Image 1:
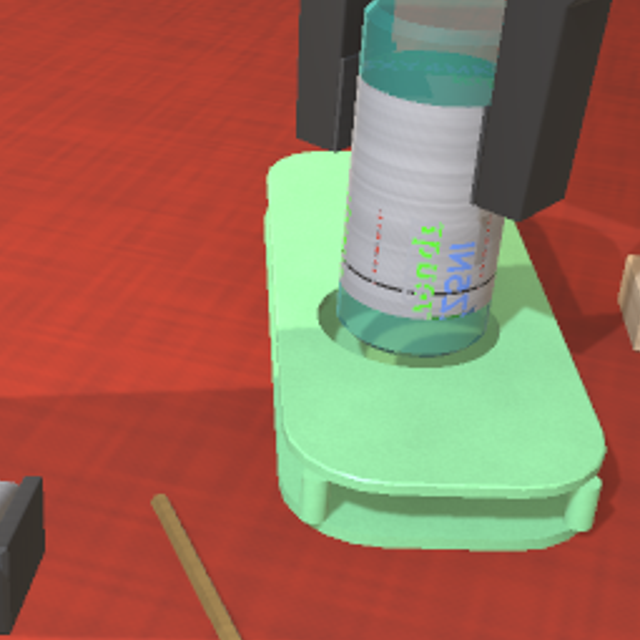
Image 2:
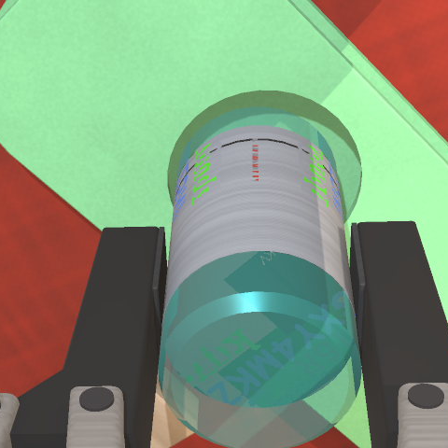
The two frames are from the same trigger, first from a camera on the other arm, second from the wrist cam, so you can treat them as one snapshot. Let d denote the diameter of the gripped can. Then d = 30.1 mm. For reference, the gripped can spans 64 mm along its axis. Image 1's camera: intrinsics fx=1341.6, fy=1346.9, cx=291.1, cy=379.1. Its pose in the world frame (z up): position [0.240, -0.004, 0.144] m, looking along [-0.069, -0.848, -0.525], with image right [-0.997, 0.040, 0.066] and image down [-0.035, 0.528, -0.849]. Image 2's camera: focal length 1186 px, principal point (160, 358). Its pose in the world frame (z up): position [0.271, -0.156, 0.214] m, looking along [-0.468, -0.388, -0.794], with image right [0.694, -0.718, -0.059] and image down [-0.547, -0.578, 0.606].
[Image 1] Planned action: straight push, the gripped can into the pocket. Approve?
Yes. It's lined up and straight, so push it straight in.
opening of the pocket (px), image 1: (408, 320)
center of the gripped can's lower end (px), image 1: (410, 324)
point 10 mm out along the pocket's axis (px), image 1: (414, 275)
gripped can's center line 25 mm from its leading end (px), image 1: (425, 209)
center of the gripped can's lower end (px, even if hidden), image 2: (256, 175)
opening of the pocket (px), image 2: (264, 180)
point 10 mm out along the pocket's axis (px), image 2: (264, 206)
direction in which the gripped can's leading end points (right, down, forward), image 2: [0.06, -0.61, 0.79]
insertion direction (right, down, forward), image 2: [0.06, -0.61, 0.79]
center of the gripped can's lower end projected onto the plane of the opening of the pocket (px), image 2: (256, 174)
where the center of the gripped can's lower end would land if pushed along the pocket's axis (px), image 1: (410, 324)
